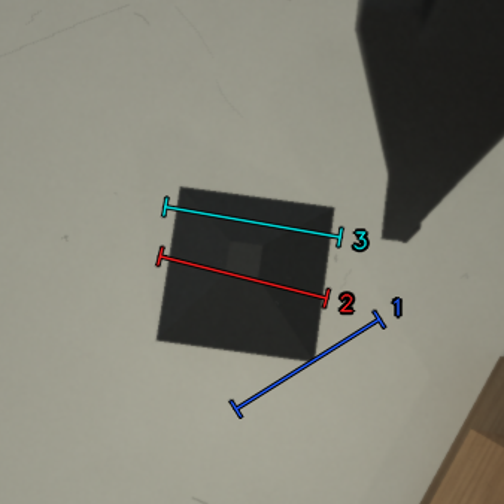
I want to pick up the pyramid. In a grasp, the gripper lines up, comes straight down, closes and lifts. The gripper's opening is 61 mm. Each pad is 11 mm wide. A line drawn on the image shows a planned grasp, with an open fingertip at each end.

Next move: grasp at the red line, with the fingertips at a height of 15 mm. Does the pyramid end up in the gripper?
No
